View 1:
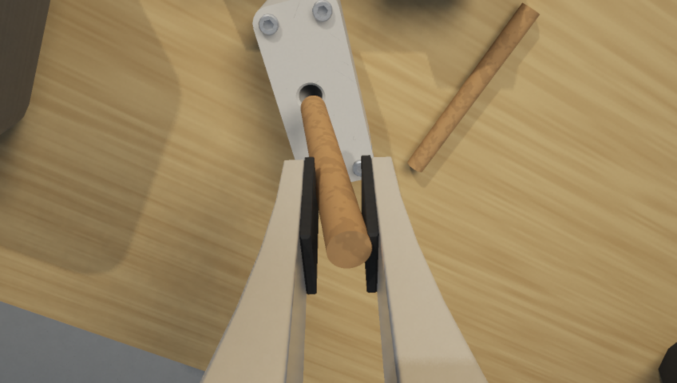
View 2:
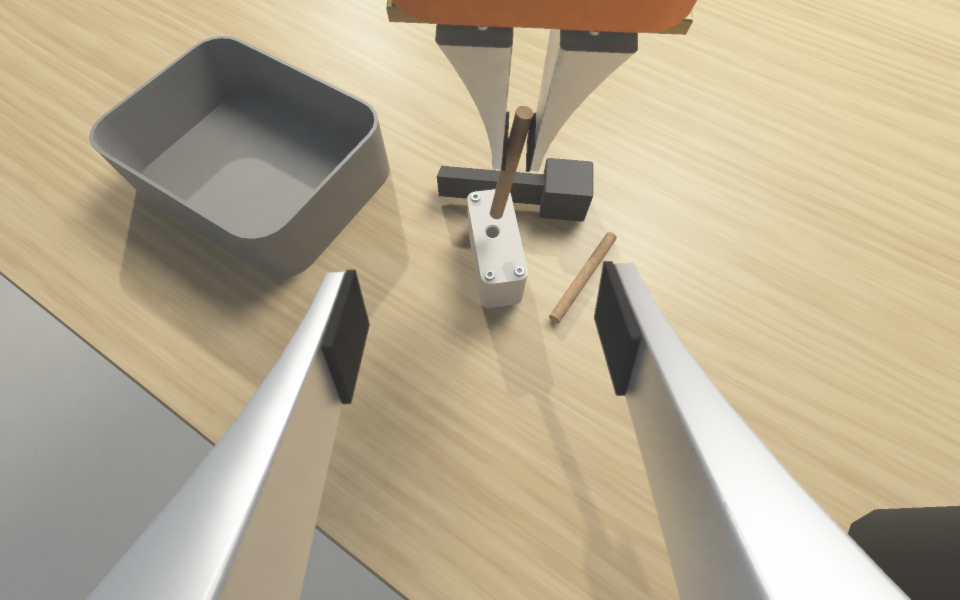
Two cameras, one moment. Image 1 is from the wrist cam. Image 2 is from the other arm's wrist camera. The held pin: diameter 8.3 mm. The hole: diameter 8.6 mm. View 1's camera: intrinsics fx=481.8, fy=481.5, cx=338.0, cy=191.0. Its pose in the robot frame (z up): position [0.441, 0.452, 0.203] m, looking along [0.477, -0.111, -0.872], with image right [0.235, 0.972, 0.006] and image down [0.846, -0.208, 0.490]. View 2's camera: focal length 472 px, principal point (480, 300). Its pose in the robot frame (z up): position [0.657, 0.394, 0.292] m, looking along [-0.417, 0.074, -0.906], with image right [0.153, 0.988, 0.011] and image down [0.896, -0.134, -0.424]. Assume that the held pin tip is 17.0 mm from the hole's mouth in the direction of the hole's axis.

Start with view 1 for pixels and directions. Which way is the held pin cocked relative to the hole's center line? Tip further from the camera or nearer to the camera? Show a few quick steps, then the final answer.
If it were straight, the held pin would be seen about 20° from end-on
It's seen about 19° from end-on
Its back end leans 20 - 19 = 1° nearer to the camera, so its tip points further from the camera
Answer: Further
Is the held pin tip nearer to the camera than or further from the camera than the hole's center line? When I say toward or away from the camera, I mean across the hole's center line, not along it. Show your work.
View 1: tip at (313, 108), hole at (310, 97)
View 2: tip at (496, 213), hole at (492, 231)
Let g be the gap along the axis, d the offset away from view 1's camera, and s the offset to the right in view 1
s ≈ 1.3 mm
In view 1 it looks 3.4 mm out along the axis: 0.32 g + 0.95 d - 0.01 s = 3.4
In view 2 it looks 10.9 mm out along the axis: 0.55 g - 0.82 d - 0.14 s = 10.9
Solving: g = 17.0 mm, d = -2.1 mm
Answer: Nearer
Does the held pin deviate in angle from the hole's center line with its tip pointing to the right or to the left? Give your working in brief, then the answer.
Tip at (313, 108)
50 mm back along its center line: (330, 177)
If it were straight, that would be at (304, 180)
The difference has a component of 25.3 px to the right
At about 4.27 px/mm, that's 25.3 / 4.27 = 5.9 mm
Its back end leans asin(5.9 / 50) = 7° that way, so its tip points to the left
Answer: Left
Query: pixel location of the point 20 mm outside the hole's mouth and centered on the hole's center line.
(307, 116)
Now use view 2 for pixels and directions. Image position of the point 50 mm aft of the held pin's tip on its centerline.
(512, 156)
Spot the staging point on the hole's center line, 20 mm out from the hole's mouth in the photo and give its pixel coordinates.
(493, 213)
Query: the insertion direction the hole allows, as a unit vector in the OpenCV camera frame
[-0.01, 0.42, 0.91]
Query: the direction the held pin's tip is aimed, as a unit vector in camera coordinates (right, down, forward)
[-0.13, 0.42, 0.90]
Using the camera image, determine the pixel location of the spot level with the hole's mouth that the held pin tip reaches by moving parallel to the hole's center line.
(495, 229)
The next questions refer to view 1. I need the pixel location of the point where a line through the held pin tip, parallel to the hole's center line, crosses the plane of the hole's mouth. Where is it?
(315, 91)
